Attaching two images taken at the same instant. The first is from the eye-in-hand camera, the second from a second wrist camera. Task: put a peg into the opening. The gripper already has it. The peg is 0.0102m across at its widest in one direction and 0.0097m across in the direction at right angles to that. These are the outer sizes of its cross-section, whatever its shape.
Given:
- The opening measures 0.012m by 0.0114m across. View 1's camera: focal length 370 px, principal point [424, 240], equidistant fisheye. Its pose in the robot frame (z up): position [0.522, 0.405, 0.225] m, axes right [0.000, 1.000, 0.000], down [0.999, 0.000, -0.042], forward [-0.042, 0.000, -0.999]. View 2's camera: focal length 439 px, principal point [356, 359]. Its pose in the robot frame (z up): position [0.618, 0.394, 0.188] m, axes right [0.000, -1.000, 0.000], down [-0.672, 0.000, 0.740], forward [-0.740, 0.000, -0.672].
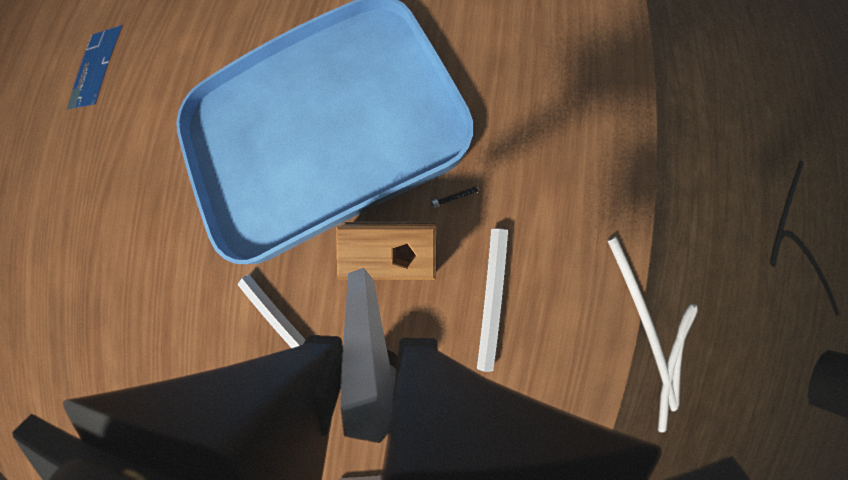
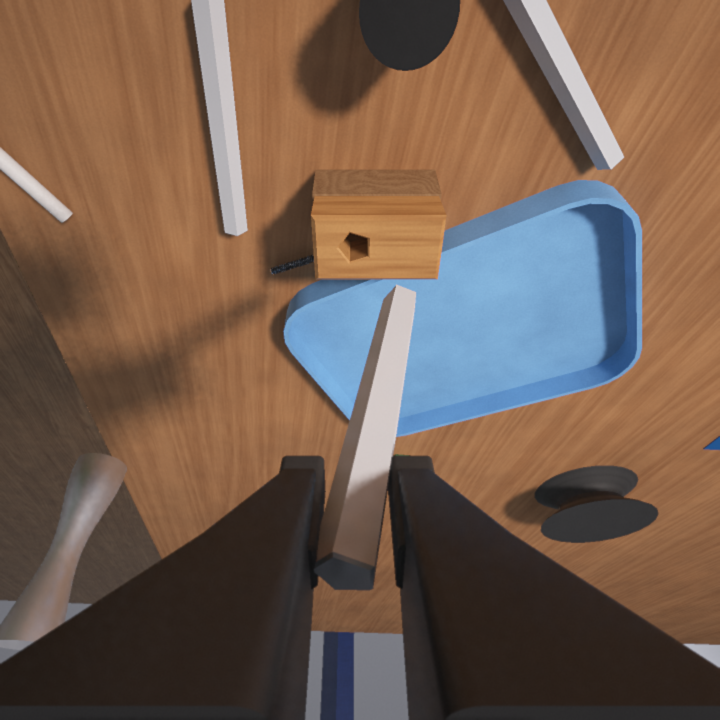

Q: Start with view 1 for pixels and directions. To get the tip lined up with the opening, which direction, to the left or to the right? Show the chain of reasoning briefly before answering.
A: Tip at [359, 280], opening at [403, 255]
Gap along the axis ≈ 42.5 mm
Pushed straight in, it lands at [374, 263]
Its miss has a component of 28.9 px to the left
Scale that way ≈ 2.03 px/mm
Offset = 28.9 / 2.03 = 14.2 mm
Answer: right
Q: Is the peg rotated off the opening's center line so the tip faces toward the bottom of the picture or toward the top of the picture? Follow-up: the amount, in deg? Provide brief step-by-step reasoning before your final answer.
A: Tip at [359, 280]
50 mm back along its center line: [362, 334]
If it were straight, that would be at [326, 319]
The difference has a component of 14.5 px toward the bottom of the picture
At about 3.76 px/mm, that's 14.5 / 3.76 = 3.9 mm
Its back end leans asin(3.9 / 50) = 4° that way, so its tip points toward the top of the picture
Answer: up, 4°
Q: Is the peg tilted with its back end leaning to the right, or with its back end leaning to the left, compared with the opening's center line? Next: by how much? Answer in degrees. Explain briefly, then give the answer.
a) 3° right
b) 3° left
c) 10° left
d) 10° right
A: Tip at [359, 280]
50 mm back along its center line: [362, 334]
If it were straight, that would be at [326, 319]
The difference has a component of 34.3 px to the right
At about 3.88 px/mm, that's 34.3 / 3.88 = 8.8 mm
Its back end leans asin(8.8 / 50) = 10° that way, so its tip points to the left
Answer: d
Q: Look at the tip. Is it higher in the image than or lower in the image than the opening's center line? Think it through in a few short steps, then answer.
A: Tip at [359, 280], opening at [403, 255]
Gap along the axis ≈ 42.5 mm
Pushed straight in, it lands at [374, 263]
Its miss has a component of 7.7 px toward the bottom of the picture
Scale that way ≈ 2.02 px/mm
Offset = 7.7 / 2.02 = 3.8 mm
Answer: lower
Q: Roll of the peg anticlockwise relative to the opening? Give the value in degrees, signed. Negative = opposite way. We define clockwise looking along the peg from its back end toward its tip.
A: 0
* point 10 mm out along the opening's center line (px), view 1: [402, 258]
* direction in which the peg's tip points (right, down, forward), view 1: [-0.18, -0.17, 0.97]
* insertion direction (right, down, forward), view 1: [0.00, -0.09, 1.00]
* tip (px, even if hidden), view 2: [401, 299]
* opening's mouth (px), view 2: [354, 248]
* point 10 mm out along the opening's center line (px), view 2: [354, 260]
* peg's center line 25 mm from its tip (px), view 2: [391, 344]
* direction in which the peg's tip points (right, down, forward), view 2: [0.18, -0.57, 0.80]
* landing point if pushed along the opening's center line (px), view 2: [392, 238]
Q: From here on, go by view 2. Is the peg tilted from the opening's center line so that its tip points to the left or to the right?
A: right
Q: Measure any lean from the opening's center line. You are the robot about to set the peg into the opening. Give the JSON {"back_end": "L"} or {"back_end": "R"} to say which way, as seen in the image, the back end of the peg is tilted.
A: {"back_end": "L"}
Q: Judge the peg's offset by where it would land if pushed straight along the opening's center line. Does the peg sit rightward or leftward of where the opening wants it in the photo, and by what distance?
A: Rightward, 14.5 mm
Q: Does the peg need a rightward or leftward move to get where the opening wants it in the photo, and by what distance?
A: Leftward, 14.5 mm
